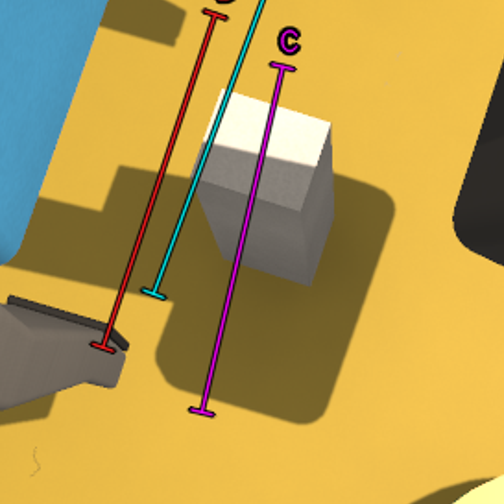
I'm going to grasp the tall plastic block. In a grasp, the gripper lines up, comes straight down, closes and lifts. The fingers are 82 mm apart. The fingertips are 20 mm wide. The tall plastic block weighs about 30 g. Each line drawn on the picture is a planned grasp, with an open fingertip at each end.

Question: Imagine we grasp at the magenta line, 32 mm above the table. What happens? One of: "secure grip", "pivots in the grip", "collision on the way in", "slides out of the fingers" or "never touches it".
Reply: secure grip
